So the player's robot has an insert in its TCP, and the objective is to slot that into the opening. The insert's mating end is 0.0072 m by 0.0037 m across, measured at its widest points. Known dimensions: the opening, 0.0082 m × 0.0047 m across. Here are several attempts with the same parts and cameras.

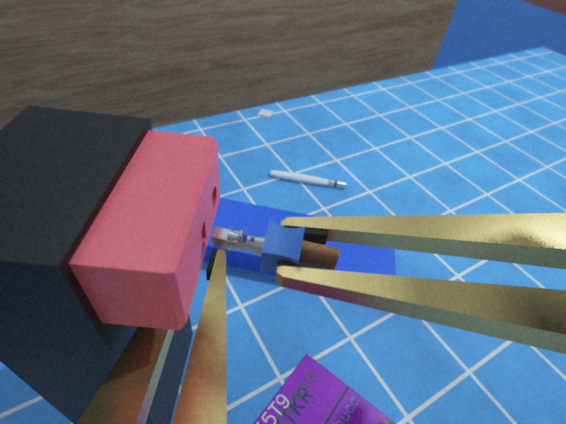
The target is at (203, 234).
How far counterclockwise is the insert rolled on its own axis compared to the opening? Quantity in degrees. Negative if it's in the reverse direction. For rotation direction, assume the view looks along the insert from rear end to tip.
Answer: 16

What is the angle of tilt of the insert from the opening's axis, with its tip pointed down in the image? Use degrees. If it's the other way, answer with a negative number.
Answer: -7

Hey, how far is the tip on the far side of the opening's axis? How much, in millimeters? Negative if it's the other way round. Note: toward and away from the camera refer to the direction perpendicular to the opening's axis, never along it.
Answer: 1.2

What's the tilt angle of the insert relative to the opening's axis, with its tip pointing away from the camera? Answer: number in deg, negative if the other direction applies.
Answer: 2

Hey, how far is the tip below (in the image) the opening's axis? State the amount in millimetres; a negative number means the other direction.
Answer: 0.2

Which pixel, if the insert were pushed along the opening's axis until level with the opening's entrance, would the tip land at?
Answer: (204, 235)

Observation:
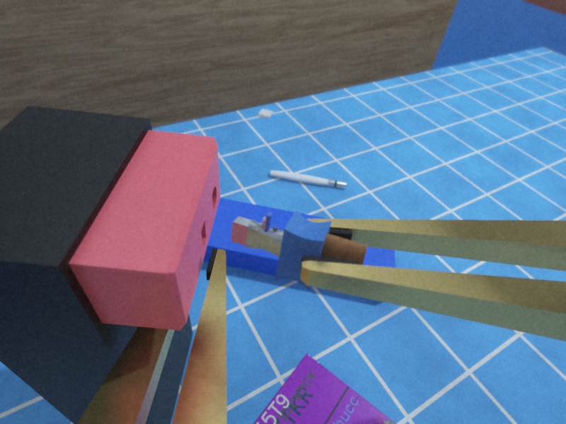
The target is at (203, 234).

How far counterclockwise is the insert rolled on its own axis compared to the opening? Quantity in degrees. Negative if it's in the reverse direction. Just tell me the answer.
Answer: -14

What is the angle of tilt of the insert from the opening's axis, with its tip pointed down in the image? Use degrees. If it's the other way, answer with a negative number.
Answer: -12

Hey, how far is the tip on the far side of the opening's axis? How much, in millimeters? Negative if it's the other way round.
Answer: -3.9

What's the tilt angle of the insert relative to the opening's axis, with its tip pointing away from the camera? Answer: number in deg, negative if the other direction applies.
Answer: 12

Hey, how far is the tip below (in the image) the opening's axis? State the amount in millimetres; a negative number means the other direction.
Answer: -2.8

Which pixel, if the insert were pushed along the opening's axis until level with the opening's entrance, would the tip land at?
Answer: (202, 225)

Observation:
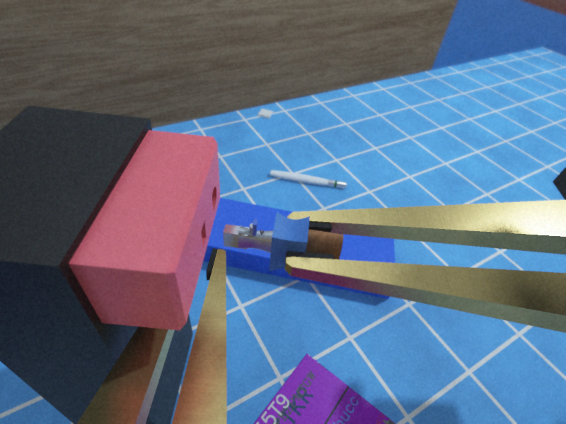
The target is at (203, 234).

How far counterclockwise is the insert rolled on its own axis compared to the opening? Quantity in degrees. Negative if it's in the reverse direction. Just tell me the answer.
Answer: 1

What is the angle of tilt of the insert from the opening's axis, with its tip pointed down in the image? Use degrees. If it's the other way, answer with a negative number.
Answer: -2

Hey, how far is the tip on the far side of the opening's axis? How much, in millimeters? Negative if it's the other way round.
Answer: 8.9

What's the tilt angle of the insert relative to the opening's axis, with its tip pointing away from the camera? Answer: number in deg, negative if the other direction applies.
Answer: 3

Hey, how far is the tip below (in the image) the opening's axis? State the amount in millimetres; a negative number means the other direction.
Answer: -0.5

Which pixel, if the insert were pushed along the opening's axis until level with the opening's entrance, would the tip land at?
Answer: (209, 233)

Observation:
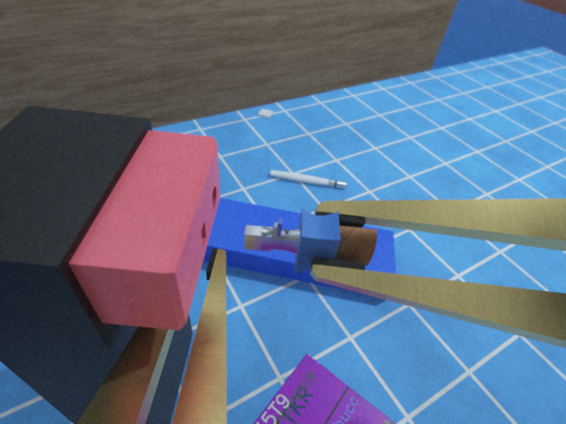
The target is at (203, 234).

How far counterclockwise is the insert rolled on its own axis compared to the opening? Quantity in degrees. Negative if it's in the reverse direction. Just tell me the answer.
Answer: 1

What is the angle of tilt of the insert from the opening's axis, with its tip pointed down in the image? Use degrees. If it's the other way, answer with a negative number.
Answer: 1

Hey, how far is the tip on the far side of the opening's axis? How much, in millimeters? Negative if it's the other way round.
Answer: -2.5

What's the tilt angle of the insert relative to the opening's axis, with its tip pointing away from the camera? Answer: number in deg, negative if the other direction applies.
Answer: 0

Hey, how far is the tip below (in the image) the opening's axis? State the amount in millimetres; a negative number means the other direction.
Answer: -0.5

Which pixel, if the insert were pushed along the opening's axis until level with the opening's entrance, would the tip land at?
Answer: (202, 232)

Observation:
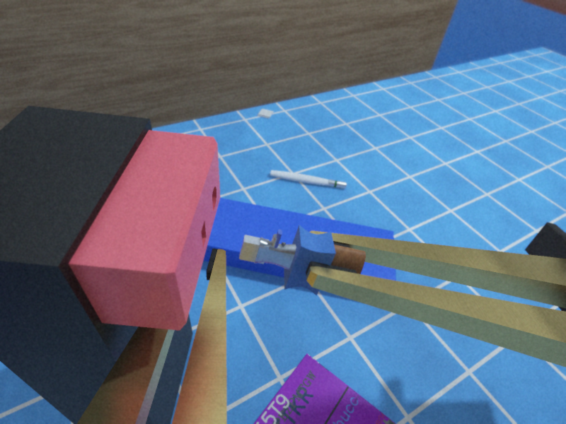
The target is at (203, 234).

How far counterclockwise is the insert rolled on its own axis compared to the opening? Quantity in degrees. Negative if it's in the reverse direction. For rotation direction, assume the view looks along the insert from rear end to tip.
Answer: -13

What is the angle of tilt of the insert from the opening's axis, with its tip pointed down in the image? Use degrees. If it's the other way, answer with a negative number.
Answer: -6

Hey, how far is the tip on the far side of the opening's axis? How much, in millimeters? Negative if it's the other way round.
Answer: 1.2

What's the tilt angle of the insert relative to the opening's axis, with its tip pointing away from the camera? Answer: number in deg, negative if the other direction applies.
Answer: -8

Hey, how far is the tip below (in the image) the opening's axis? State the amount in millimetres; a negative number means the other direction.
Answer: 2.7

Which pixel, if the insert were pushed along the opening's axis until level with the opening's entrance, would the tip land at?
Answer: (203, 243)

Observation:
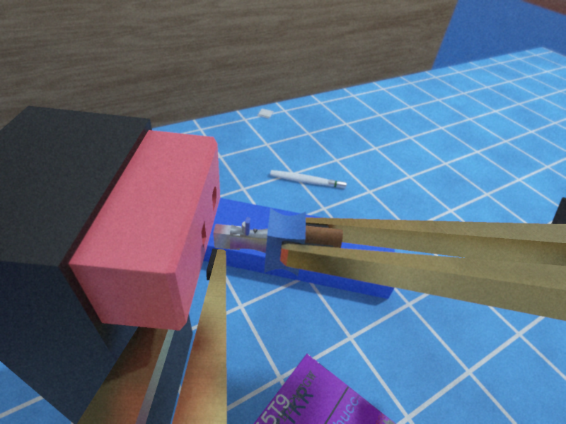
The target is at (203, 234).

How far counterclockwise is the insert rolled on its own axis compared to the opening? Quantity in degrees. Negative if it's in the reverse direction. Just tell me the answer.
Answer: 0

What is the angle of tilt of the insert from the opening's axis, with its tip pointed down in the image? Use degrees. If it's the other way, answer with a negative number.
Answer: 0

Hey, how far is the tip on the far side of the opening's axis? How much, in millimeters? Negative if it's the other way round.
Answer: 0.1

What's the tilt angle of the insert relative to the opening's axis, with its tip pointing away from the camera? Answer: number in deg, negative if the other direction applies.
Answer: 0

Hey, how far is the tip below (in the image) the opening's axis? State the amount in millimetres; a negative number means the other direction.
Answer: 0.1

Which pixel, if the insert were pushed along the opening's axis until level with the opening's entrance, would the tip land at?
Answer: (203, 234)

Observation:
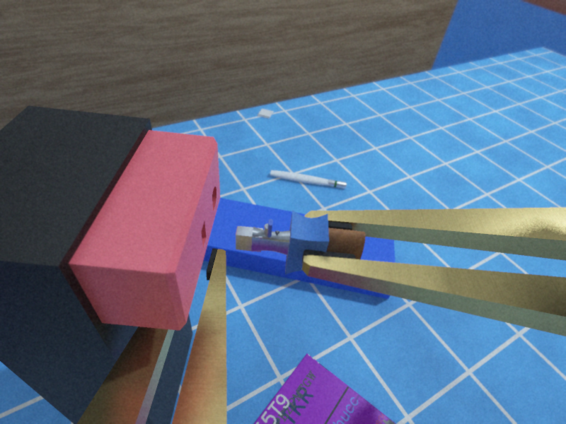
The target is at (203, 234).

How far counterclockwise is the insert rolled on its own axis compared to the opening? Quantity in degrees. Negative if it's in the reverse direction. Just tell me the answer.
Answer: 0

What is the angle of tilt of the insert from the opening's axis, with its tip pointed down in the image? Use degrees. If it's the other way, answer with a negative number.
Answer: 0

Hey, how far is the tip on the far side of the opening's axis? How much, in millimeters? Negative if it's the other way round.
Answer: 0.0

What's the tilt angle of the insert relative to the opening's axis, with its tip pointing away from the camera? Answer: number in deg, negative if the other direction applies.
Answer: 0

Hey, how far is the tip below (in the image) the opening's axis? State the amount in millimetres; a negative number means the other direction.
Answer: 0.0

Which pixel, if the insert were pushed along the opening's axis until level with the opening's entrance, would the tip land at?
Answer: (203, 234)

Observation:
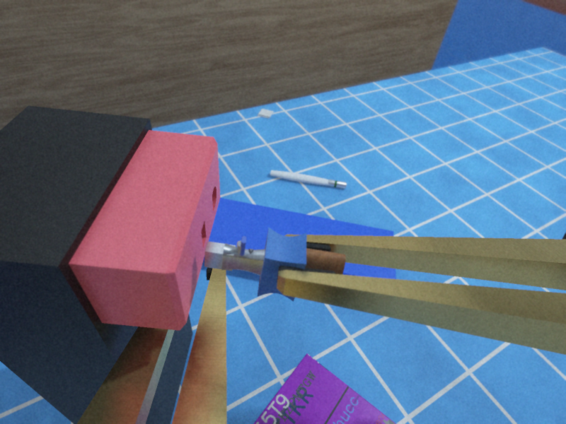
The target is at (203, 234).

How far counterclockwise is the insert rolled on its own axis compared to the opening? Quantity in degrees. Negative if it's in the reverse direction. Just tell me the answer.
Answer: -2

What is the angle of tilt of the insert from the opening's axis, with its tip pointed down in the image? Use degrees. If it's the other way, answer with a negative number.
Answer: -3

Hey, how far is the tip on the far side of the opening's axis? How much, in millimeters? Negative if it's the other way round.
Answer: -9.0

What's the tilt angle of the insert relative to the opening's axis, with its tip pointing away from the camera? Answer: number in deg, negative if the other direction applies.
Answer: -3

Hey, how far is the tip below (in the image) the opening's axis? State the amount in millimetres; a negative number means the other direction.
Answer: 5.8

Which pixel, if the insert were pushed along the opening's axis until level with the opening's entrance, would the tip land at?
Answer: (195, 253)
